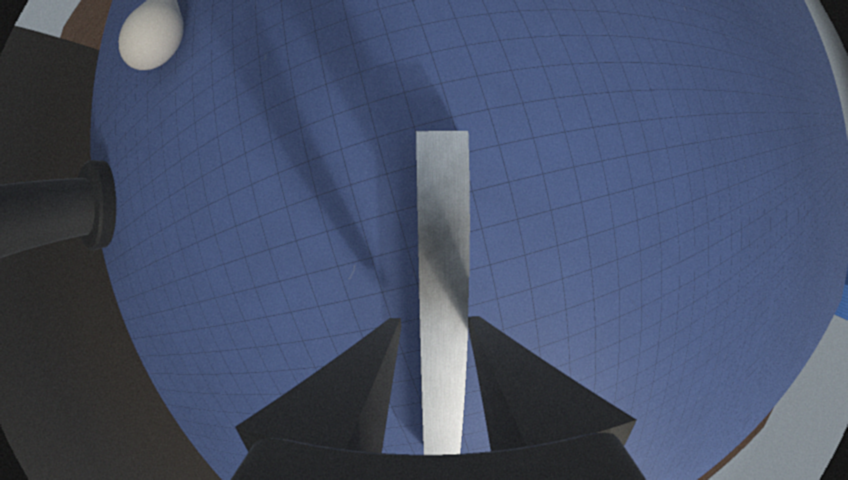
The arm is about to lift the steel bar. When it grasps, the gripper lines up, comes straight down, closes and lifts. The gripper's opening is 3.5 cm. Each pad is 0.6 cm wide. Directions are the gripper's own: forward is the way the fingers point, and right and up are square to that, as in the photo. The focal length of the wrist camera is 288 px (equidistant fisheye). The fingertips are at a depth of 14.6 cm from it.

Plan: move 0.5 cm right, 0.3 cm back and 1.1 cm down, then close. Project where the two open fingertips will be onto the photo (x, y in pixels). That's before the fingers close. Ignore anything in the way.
[412, 343] and [478, 341]

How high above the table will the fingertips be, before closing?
1.6 cm

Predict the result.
It's held firmly, and lifts cleanly.

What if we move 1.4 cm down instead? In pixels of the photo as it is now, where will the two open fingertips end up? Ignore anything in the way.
[402, 345] and [467, 344]

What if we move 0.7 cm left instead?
[387, 322] and [454, 321]

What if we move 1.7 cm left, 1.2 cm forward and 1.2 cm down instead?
[375, 332] and [435, 332]
